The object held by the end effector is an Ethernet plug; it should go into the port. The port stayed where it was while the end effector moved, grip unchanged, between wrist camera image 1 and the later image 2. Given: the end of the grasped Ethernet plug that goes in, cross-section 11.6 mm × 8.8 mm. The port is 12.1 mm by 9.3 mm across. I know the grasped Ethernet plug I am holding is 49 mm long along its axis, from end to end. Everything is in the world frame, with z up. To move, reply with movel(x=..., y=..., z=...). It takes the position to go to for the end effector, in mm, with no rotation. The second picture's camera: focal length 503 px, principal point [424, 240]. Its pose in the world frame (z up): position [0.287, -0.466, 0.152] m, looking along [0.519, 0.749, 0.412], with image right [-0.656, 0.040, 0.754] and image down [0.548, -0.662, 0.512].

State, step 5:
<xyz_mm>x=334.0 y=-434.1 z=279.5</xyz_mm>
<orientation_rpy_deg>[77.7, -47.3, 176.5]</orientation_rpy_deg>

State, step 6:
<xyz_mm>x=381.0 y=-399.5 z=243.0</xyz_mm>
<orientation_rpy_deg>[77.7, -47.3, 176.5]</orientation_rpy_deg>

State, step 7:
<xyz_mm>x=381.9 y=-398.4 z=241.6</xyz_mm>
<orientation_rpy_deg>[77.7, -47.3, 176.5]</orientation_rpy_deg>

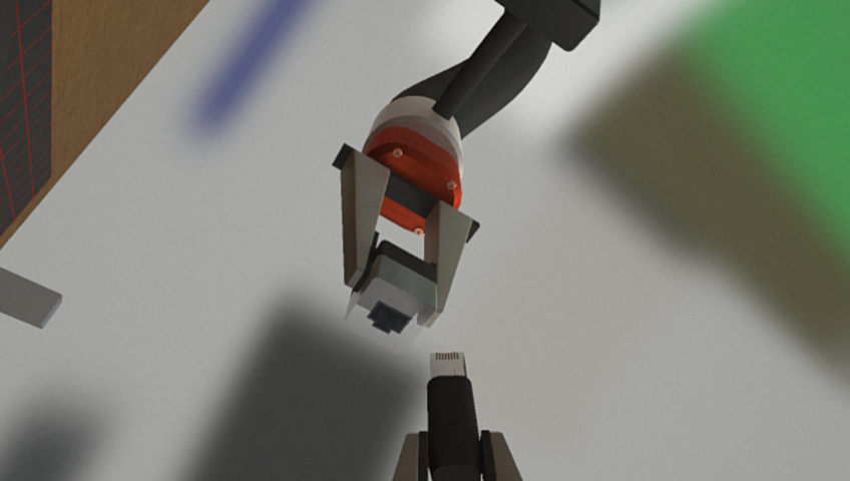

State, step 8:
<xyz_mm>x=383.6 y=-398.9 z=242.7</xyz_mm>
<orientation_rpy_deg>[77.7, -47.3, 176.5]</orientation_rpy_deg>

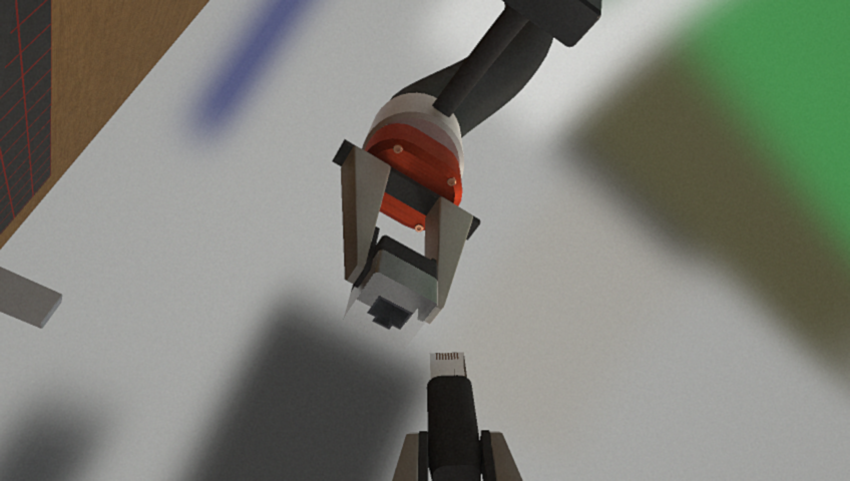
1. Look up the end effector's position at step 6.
x=381.0 y=-399.5 z=243.0
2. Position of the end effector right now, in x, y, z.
x=383.6 y=-398.9 z=242.7
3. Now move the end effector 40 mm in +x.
movel(x=423.6, y=-398.9, z=242.7)
